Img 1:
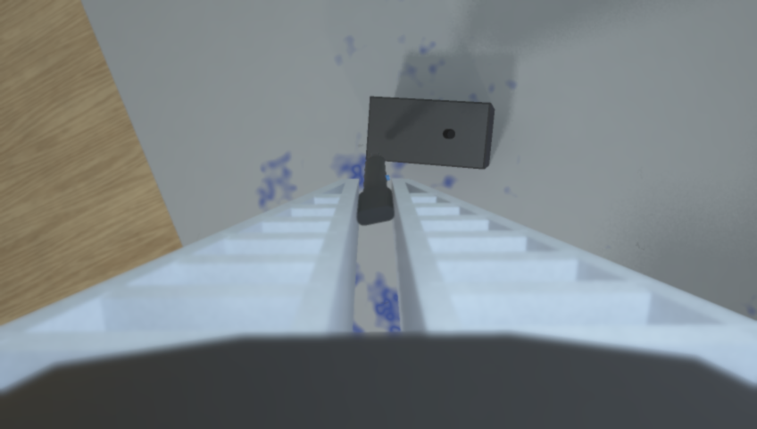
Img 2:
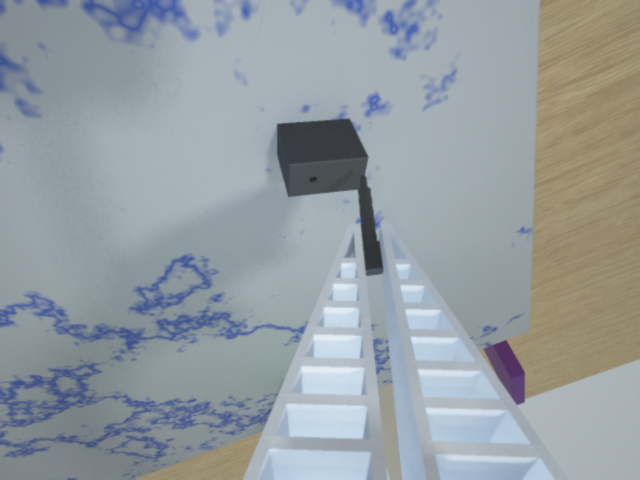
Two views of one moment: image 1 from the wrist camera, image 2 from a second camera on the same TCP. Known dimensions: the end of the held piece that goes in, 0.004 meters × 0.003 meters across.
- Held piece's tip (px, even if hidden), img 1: (374, 154)
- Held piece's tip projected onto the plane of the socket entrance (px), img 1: (382, 154)
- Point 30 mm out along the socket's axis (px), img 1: (437, 132)
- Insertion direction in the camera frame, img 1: [0.25, -0.13, 0.96]
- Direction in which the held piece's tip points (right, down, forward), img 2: [0.03, -0.64, 0.76]
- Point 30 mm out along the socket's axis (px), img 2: (325, 216)
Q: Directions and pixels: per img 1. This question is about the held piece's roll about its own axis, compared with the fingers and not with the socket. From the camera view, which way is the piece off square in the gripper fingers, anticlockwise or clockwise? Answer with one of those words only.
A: anticlockwise
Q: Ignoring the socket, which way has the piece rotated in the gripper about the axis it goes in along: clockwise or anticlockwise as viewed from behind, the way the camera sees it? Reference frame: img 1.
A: anticlockwise
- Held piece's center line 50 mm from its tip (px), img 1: (375, 188)
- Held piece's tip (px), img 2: (362, 176)
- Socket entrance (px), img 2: (313, 179)
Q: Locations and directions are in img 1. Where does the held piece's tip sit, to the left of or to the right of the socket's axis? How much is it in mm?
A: Left, 25.4 mm
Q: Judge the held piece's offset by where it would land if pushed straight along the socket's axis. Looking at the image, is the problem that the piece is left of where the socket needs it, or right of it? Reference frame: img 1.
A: It's left of it.
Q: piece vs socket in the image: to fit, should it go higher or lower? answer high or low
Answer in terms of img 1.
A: high
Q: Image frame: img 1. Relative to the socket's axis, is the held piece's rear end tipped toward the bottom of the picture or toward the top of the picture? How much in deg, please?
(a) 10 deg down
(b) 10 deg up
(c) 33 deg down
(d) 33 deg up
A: a
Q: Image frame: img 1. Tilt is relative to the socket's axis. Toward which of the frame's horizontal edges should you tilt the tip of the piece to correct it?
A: Toward the bottom edge
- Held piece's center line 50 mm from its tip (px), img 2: (368, 233)
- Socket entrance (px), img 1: (448, 133)
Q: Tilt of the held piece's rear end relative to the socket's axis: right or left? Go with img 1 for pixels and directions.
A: Right
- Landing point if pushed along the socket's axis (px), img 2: (356, 162)
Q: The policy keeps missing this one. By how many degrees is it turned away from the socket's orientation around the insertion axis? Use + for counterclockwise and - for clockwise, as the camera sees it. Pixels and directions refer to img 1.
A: 15°
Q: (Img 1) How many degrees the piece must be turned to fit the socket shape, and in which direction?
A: 15° clockwise
